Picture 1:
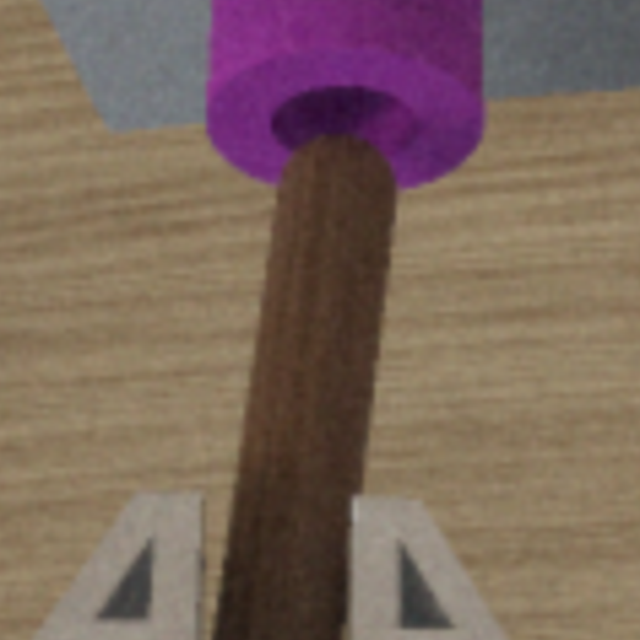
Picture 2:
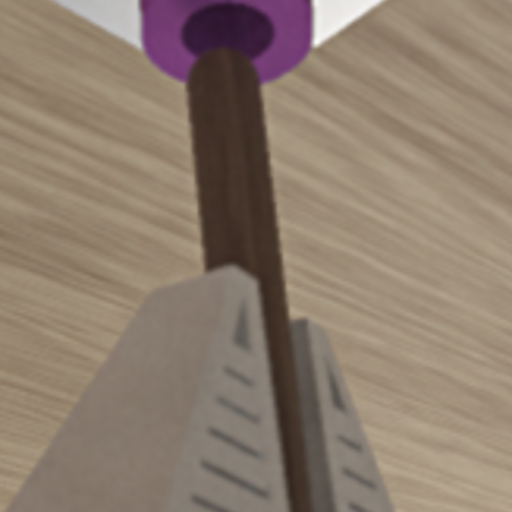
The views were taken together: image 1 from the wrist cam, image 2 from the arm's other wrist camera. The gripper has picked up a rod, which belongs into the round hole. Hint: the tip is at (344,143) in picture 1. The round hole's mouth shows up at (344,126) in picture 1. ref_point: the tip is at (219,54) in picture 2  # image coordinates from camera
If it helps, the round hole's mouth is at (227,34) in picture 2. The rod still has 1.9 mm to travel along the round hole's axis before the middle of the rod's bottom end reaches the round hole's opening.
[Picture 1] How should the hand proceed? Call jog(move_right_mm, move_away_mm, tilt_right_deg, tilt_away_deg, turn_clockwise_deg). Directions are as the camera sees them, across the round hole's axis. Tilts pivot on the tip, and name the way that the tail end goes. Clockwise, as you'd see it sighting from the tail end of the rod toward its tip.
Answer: jog(0.0, 1.1, 6, -1, 0)
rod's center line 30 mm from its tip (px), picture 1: (283,594)
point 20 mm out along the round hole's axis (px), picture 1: (340,412)
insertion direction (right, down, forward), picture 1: [0.02, -0.95, 0.32]
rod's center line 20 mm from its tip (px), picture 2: (240,238)
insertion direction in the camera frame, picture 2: [-0.04, -0.91, 0.42]
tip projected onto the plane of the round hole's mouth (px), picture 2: (219,39)
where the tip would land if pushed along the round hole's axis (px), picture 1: (344,117)

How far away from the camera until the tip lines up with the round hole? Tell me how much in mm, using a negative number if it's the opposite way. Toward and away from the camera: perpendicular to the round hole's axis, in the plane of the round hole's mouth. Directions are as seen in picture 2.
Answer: -0.6
